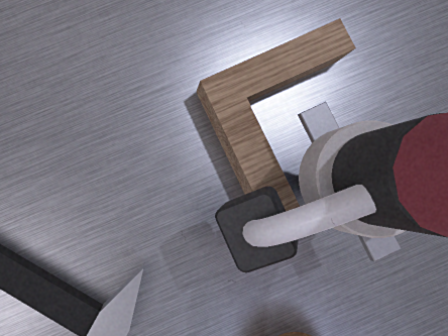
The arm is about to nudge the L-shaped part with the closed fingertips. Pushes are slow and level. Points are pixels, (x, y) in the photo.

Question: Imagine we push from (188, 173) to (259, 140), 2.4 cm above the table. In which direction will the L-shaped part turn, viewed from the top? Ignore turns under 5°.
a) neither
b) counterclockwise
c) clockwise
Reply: b
